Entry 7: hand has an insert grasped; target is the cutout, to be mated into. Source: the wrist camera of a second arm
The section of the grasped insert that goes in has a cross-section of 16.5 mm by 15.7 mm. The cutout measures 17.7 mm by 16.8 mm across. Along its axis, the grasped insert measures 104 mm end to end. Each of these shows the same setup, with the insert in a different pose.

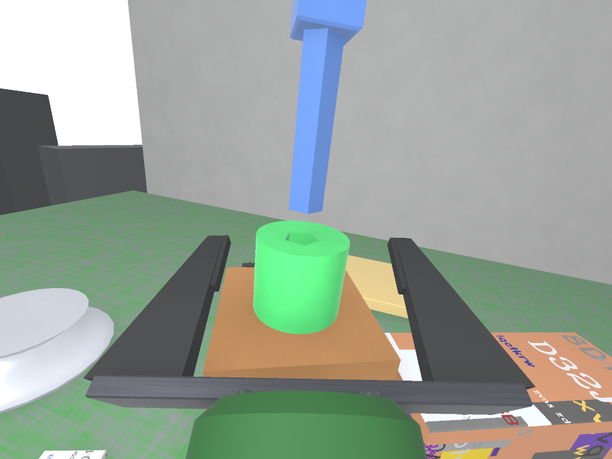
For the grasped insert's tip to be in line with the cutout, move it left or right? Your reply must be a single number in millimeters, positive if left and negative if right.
0.0
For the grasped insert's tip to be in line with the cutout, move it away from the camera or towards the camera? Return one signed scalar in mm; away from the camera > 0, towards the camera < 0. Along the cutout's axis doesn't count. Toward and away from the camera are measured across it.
0.0
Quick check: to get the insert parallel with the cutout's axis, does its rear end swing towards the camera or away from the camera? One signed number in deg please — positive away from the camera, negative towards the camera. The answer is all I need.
0
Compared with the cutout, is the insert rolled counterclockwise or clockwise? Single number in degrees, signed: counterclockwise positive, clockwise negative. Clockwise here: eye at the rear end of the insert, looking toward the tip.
0
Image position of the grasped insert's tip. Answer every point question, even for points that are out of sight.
(304, 208)
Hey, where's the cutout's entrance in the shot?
(301, 238)
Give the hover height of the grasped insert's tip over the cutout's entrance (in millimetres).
15.7

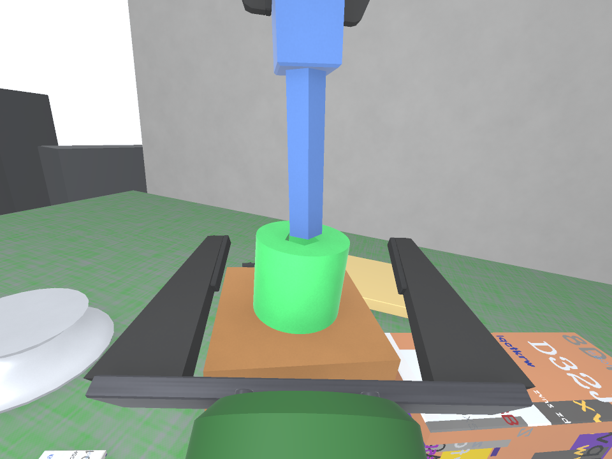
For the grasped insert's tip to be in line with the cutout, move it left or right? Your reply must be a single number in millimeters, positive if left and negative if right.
+1.6
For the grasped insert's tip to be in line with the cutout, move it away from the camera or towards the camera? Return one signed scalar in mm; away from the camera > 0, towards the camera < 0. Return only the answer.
-1.6
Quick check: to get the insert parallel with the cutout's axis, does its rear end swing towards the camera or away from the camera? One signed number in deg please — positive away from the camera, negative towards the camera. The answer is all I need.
+2
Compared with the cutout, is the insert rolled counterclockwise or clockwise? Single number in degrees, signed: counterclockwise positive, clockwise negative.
0
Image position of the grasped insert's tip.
(305, 232)
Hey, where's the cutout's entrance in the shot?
(301, 238)
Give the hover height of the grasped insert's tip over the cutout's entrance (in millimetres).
2.6

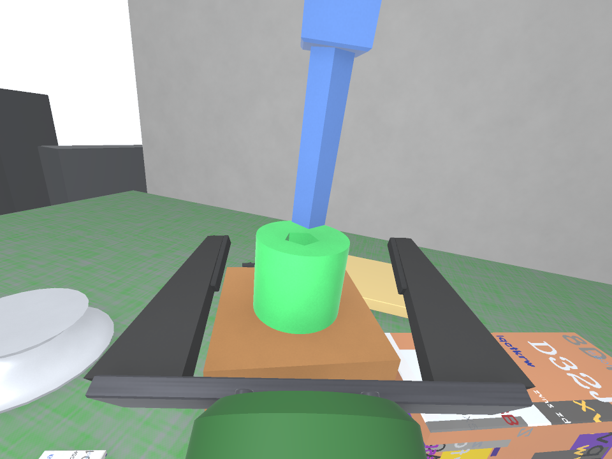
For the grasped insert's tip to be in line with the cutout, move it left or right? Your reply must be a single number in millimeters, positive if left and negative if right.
+2.3
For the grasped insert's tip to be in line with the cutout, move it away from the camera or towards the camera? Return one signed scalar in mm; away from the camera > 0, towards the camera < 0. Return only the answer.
-0.9
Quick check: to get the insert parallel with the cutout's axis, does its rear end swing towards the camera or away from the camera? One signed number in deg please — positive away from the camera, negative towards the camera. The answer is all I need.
+8
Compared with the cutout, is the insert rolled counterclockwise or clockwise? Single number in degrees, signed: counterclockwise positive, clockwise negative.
-7
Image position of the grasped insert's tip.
(308, 220)
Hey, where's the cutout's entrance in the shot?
(301, 238)
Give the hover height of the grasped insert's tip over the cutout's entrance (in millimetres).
9.4

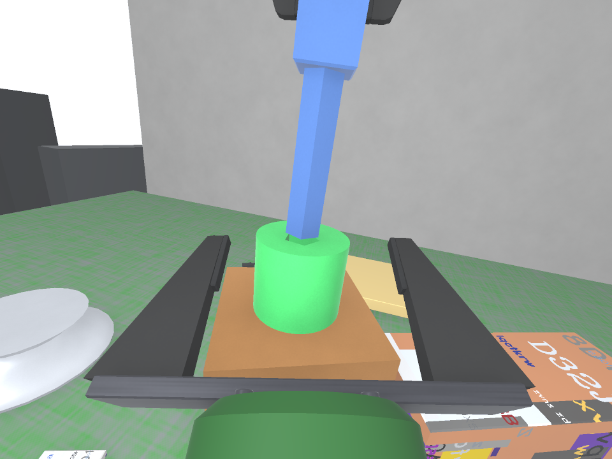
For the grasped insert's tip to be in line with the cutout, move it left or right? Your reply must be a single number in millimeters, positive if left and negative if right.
+0.1
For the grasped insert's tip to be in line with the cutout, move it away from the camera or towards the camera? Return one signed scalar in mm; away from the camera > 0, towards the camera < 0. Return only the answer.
-0.1
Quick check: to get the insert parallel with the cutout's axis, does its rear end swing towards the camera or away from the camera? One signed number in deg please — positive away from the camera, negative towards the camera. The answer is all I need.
+1
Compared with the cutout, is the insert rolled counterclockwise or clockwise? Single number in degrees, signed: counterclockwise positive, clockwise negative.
-13
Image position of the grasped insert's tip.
(302, 232)
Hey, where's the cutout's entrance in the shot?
(301, 238)
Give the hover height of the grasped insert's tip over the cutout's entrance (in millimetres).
2.9

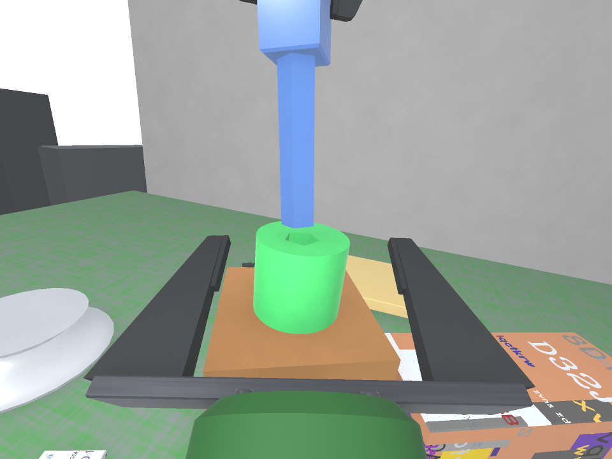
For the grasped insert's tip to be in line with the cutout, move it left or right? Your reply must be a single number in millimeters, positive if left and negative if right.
-2.2
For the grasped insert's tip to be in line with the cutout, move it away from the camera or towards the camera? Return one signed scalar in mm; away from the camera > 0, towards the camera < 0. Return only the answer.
+0.9
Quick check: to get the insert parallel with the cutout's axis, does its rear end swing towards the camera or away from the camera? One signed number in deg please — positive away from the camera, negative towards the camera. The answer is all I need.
-4
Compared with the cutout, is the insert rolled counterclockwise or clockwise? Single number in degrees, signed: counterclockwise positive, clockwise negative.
-24
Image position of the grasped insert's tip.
(298, 223)
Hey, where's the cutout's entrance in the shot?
(301, 238)
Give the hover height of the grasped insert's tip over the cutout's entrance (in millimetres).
7.9

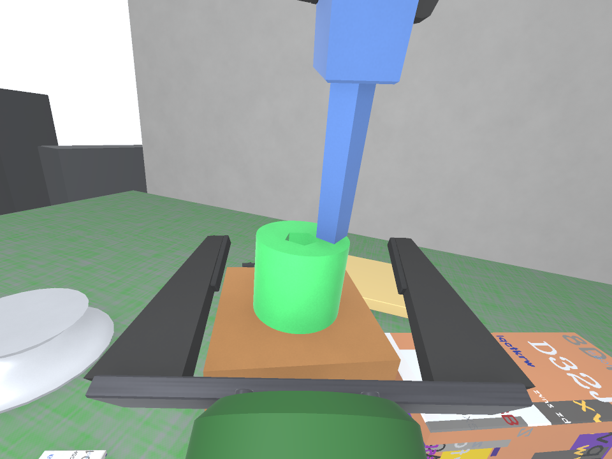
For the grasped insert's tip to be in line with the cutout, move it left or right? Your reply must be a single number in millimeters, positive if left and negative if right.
+14.6
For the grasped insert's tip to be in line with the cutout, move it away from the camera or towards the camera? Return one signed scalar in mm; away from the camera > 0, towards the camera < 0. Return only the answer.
-5.0
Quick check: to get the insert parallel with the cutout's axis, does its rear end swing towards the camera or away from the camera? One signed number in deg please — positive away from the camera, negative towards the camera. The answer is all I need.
+20
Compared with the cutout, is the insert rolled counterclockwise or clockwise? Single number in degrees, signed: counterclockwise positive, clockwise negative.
0
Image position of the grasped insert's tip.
(330, 233)
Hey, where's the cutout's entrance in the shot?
(301, 238)
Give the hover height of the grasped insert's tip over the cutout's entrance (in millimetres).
2.9

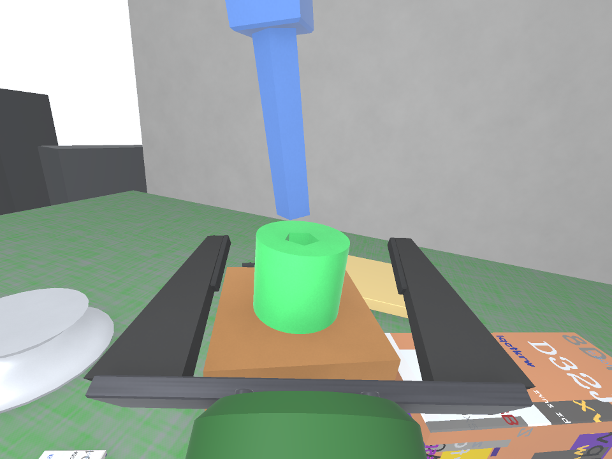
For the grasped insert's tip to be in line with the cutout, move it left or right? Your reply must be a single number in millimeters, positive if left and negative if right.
-4.9
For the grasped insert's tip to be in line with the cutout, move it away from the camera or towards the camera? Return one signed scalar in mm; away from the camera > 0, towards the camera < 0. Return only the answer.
+0.8
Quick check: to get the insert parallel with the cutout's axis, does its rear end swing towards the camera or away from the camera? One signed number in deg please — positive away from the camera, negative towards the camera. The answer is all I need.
+8
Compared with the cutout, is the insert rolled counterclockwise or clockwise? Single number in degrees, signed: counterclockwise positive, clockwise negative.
-21
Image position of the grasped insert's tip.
(294, 212)
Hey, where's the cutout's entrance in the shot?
(301, 238)
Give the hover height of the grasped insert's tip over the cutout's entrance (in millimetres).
13.6

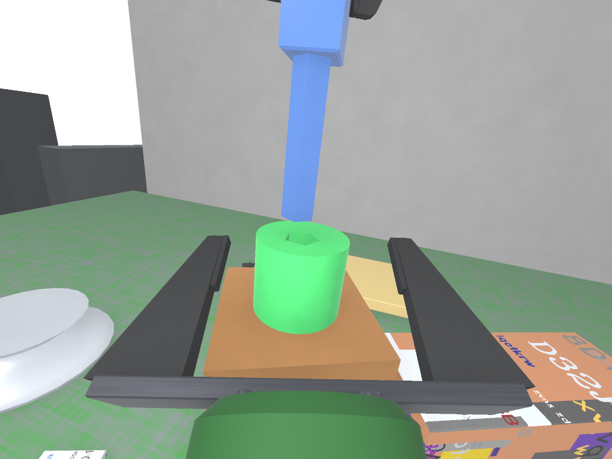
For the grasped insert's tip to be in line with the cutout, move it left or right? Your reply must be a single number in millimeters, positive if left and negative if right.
-3.2
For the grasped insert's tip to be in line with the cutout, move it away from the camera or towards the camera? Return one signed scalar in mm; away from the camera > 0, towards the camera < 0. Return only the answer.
-7.0
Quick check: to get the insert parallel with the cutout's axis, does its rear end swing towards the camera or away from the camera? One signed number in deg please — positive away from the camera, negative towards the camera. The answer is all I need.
0
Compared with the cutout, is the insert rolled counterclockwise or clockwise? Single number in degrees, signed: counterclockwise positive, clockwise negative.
-21
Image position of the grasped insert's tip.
(297, 217)
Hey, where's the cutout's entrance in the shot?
(301, 238)
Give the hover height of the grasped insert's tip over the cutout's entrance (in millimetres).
8.9
